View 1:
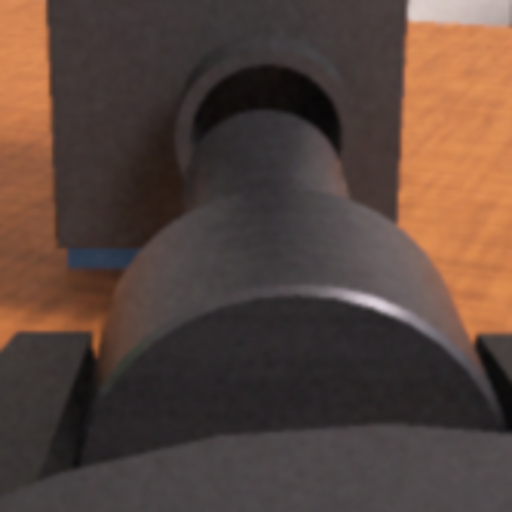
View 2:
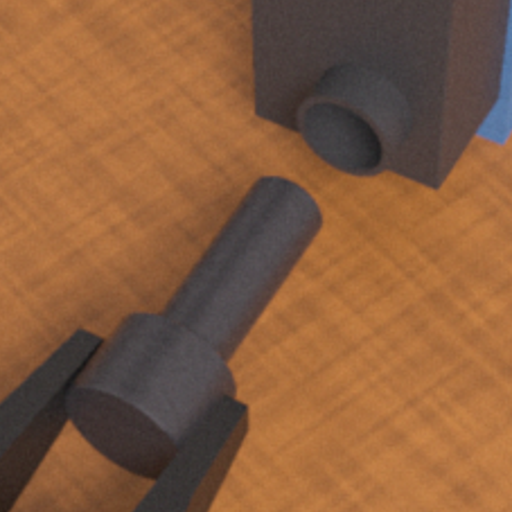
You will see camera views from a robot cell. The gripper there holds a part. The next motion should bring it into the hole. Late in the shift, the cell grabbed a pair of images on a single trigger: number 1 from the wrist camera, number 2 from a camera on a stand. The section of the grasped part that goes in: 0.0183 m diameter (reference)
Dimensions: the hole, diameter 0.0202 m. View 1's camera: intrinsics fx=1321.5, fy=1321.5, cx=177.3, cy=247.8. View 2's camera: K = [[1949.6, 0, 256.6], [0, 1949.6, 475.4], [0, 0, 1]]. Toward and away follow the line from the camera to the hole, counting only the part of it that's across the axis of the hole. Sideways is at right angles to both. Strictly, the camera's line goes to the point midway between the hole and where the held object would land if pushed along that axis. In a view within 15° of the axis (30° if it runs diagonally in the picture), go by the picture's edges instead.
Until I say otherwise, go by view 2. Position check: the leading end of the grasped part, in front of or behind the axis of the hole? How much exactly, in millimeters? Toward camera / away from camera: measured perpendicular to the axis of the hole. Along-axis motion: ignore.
0.4 mm in front
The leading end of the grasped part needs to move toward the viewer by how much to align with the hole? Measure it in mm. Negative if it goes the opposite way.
-0.4
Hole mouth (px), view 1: (266, 139)
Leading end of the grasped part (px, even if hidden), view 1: (263, 184)
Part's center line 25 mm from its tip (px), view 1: (270, 259)
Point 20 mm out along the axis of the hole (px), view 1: (271, 183)
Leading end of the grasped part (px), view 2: (289, 203)
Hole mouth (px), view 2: (343, 137)
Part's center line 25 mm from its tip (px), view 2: (232, 282)
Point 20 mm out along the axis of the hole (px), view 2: (300, 197)
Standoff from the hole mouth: 23.2 mm
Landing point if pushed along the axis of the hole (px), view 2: (339, 133)
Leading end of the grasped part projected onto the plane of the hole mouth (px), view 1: (258, 133)
